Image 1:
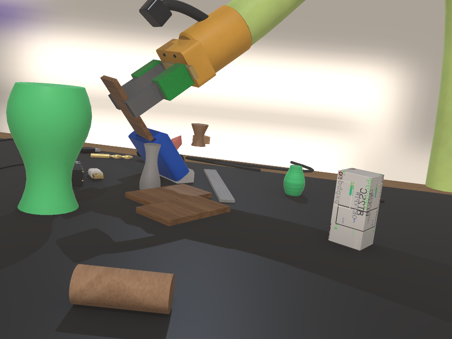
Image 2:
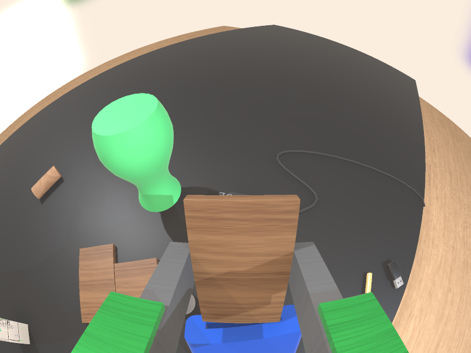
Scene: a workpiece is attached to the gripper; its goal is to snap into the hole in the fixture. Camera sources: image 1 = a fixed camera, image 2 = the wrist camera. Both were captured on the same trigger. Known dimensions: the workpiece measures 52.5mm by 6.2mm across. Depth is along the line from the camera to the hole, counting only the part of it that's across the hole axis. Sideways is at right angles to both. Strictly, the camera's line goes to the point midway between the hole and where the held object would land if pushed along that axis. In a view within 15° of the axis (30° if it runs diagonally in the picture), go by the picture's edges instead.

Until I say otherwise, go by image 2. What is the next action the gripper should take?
Tilt the workpiece's back end 2 degrees to the left, pivoting on its tip. Twist it 7 degrees anticlockwise, as seen from its back end. Shift the workpiece 1.6 mm to the right. Then guide it straight in.
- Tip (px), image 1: (144, 136)
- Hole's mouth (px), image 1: (145, 137)
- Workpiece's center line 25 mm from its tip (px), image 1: (135, 121)
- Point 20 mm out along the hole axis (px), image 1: (138, 125)
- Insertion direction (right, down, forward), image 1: [0.40, 0.74, 0.53]
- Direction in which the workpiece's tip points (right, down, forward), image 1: [0.42, 0.76, 0.50]
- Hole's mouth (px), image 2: (243, 322)
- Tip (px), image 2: (241, 319)
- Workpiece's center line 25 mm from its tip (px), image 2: (241, 298)
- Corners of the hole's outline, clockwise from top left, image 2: (205, 321), (279, 313), (281, 319), (205, 328)
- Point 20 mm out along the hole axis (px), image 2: (242, 305)
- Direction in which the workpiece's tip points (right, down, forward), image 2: [0.01, 0.97, 0.26]
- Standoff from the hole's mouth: 2.6 mm
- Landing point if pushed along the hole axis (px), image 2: (241, 321)
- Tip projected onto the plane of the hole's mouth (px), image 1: (145, 137)
